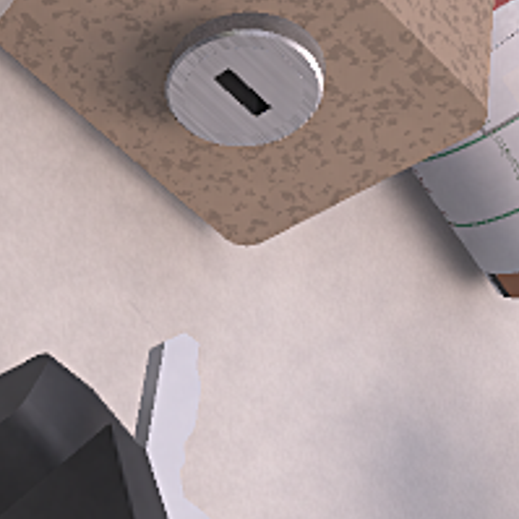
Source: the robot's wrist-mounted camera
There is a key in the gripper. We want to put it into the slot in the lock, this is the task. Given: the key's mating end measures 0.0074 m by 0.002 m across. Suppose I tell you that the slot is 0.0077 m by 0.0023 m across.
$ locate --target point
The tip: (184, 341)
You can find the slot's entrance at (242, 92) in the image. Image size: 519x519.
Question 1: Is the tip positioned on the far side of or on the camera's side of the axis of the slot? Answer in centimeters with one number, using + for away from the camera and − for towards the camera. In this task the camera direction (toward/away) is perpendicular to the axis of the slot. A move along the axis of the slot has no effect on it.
-0.20

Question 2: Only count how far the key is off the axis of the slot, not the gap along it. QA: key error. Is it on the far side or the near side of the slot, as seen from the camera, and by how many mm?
Near side, 2.0 mm

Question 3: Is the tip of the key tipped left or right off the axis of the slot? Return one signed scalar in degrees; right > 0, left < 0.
0

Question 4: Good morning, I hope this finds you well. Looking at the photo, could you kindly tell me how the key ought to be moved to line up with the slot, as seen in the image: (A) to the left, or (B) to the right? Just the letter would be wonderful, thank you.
B

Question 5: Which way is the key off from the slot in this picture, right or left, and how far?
Left, 2.1 mm
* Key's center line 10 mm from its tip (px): (172, 417)
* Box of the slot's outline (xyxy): [212, 67, 272, 117]
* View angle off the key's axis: 50 degrees
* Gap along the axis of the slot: 3.93 cm
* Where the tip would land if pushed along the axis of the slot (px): (226, 78)
